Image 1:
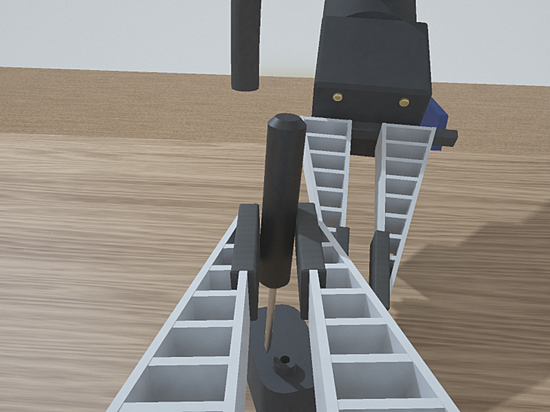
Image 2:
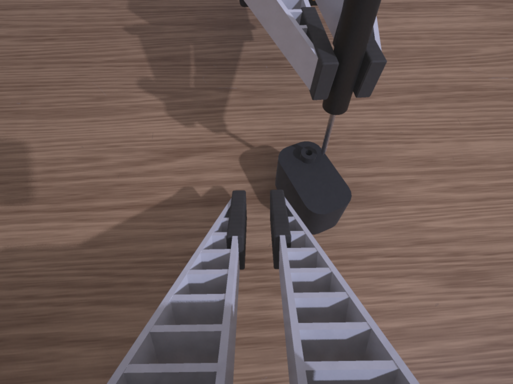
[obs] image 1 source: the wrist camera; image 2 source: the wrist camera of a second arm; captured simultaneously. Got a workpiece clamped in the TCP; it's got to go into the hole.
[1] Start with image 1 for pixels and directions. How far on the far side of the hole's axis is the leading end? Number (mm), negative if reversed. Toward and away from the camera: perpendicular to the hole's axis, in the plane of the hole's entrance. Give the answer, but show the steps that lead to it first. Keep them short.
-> Image 1: leading end at (267, 353), hole at (285, 359)
Image 2: leading end at (322, 155), hole at (308, 152)
Let g be the gap along the axis, d the offset away from image 1's camera, and s the offset to the right in image 1
s ≈ -7.0 mm
In image 1 it looks 2.0 mm out along the axis: 0.67 g + 0.74 d + 0.02 s = 2.0
In image 2 it looks 0.2 mm out along the axis: 0.63 g - 0.71 d - 0.3 s = 0.2
Solving: g = 0.1 mm, d = 2.8 mm
Answer: +2.8
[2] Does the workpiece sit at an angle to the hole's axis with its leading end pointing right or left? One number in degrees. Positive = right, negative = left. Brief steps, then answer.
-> Leading end at (267, 353)
50 mm back along its center line: (276, 246)
If it were straight, that would be at (269, 246)
The difference has a component of 7.4 px right
At about 2.99 px/mm, that's 7.4 / 2.99 = 2.5 mm
Its top leans asin(2.5 / 50) = 3° that way, so its leading end points left
Answer: -3
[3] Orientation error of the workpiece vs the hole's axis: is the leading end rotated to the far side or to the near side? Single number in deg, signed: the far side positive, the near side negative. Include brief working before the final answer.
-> Leading end at (267, 353)
50 mm back along its center line: (276, 246)
If it were straight, that would be at (269, 246)
The difference has a component of 0.2 px to the far side
At about 1.68 px/mm, that's 0.2 / 1.68 = 0.1 mm
Its top leans asin(0.1 / 50) = 0° that way
Answer: 0
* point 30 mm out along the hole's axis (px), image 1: (287, 298)
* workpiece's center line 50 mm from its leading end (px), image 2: (341, 81)
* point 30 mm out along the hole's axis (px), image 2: (319, 113)
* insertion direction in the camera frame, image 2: [-0.02, 0.51, 0.86]
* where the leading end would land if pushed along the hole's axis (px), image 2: (322, 155)
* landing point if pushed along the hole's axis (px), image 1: (267, 353)
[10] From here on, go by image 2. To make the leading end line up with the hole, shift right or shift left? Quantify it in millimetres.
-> left, 7.5 mm
